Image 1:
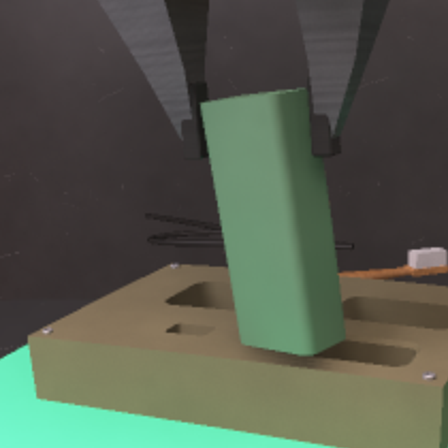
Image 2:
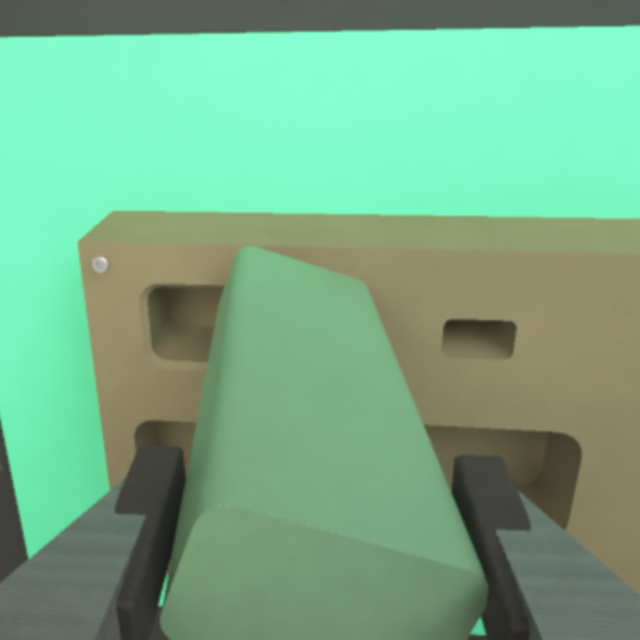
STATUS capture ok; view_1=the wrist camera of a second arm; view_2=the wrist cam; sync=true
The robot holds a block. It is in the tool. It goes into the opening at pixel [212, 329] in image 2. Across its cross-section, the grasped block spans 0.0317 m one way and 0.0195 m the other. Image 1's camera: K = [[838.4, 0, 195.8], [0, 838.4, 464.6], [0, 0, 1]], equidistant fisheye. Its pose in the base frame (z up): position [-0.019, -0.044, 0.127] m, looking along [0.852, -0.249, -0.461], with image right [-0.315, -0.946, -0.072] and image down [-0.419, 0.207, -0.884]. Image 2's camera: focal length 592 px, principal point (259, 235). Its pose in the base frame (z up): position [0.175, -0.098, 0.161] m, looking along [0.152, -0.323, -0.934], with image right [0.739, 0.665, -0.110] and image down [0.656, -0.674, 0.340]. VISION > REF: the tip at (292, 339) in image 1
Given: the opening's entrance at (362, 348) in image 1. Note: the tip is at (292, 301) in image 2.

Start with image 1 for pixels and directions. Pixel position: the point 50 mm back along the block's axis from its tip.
(269, 184)

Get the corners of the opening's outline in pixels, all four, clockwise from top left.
(302, 353), (325, 333), (419, 344), (403, 366)

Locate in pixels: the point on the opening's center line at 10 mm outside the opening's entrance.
(362, 319)

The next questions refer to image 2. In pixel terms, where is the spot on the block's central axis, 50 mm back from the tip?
(306, 441)

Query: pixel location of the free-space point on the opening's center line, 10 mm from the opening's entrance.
(204, 350)

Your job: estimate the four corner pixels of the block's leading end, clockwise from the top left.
(239, 241), (373, 283), (342, 356), (214, 317)

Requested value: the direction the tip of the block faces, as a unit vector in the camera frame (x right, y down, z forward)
[0.01, -0.31, 0.95]

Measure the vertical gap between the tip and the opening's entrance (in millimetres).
4.3 mm

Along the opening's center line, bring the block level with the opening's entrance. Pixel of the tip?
(293, 292)

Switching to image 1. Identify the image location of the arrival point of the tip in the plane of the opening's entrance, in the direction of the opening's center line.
(293, 352)

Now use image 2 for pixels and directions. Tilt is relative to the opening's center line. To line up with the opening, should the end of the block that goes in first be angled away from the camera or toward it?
toward

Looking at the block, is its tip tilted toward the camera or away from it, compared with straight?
away

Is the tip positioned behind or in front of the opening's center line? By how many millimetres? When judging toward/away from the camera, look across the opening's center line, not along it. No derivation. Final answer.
In front, 15.1 mm

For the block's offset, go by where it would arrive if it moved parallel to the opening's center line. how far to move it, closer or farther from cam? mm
farther, 15.1 mm

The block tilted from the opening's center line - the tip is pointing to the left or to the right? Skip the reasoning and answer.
Left

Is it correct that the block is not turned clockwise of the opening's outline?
No

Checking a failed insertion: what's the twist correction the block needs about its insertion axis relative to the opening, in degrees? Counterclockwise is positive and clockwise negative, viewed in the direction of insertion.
19.2°

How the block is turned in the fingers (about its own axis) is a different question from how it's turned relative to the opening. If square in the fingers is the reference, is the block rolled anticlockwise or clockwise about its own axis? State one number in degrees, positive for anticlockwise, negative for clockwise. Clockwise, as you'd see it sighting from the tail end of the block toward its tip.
-20.1
